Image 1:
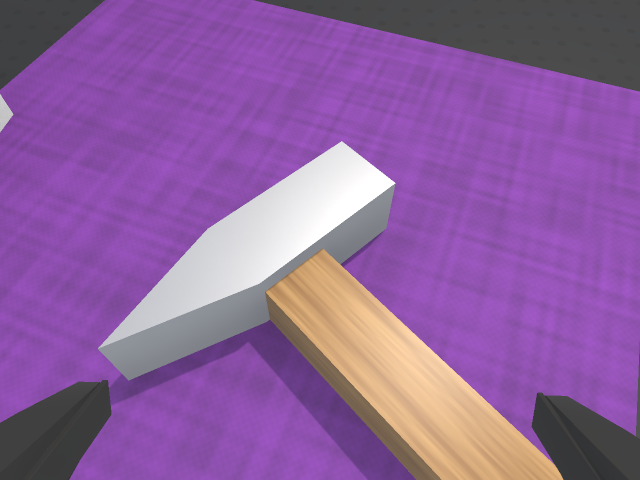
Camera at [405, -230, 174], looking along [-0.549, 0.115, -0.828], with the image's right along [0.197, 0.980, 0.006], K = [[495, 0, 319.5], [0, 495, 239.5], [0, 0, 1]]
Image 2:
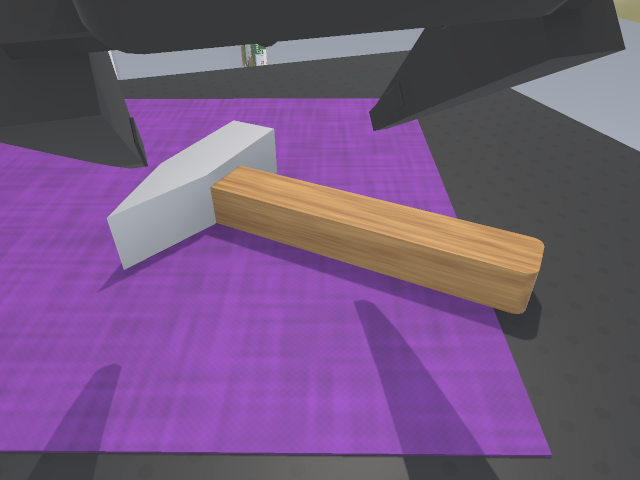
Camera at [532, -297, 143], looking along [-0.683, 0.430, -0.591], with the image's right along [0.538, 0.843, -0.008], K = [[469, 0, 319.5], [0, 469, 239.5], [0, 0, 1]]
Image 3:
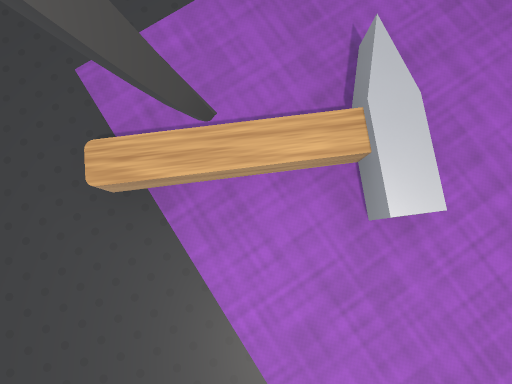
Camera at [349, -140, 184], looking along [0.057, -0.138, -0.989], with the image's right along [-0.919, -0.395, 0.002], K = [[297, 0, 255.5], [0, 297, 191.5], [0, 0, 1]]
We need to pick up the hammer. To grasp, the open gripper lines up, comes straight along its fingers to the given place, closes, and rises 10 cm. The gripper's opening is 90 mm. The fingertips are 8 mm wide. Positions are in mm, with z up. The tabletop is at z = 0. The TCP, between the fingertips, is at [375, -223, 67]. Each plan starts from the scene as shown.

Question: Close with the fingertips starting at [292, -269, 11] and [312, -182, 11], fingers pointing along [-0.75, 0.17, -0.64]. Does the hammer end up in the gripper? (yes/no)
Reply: no

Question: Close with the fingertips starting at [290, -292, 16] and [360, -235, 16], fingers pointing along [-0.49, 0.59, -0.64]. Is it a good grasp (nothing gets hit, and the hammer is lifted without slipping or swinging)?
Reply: No

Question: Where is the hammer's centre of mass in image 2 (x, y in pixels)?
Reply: [221, 182]

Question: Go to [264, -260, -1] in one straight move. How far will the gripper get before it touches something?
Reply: About 84 mm

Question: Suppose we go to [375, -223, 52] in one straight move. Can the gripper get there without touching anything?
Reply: Yes

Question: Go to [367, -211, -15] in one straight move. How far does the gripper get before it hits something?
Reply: About 43 mm
